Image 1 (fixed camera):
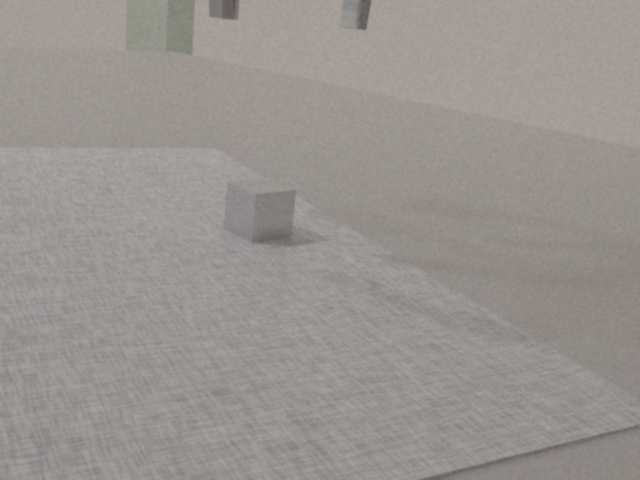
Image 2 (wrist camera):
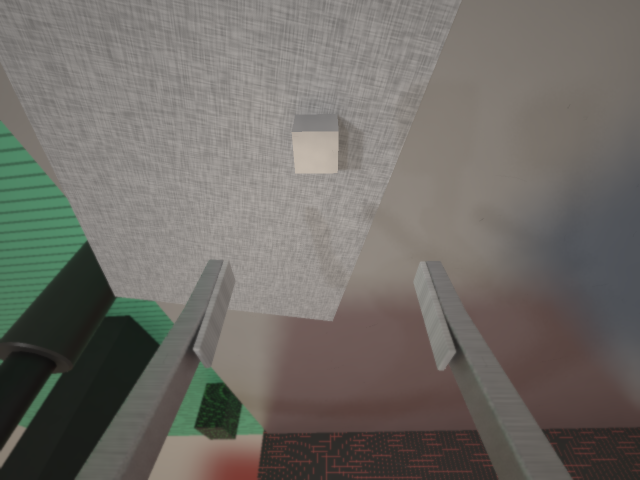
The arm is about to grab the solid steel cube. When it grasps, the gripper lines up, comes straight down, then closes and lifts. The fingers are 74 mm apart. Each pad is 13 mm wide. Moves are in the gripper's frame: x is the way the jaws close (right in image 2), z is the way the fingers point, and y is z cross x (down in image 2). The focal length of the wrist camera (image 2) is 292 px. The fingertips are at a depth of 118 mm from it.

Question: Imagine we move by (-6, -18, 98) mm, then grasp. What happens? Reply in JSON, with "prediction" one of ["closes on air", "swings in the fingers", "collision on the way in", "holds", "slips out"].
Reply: {"prediction": "holds"}

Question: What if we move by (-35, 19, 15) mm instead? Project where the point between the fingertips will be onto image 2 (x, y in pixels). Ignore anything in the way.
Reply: (251, 273)

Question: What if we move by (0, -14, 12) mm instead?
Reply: (324, 225)
